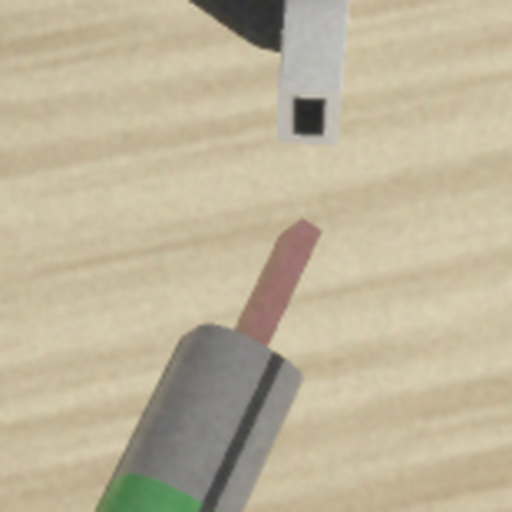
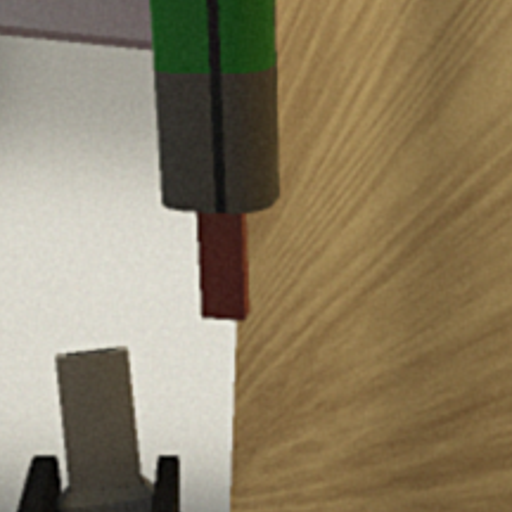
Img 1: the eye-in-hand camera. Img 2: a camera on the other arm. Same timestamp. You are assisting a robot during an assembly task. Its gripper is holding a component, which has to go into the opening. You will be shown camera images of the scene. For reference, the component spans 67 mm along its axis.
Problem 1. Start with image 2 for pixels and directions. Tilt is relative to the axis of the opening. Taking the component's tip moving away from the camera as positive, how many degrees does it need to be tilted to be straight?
-18°
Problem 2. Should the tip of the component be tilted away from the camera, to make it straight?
No
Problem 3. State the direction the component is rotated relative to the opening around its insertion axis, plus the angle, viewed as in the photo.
clockwise, 24°
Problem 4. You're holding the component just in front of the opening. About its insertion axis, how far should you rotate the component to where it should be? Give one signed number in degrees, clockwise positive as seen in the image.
-24°
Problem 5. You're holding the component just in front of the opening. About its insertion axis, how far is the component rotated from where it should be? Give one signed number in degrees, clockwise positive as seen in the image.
+24°
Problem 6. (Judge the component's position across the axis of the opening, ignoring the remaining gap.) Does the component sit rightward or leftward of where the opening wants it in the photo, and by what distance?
Rightward, 16 mm
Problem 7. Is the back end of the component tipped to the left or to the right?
right
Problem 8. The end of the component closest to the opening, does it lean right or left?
It leans left.
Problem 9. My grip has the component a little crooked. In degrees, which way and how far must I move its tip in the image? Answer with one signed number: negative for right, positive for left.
-2°
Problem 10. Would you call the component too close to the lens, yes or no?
No
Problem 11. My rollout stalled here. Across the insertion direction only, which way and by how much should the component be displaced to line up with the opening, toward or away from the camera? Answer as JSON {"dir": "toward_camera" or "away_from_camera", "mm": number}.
{"dir": "toward_camera", "mm": 1}
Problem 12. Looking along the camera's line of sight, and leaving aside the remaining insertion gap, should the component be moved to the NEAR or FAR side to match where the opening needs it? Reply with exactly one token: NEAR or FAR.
NEAR
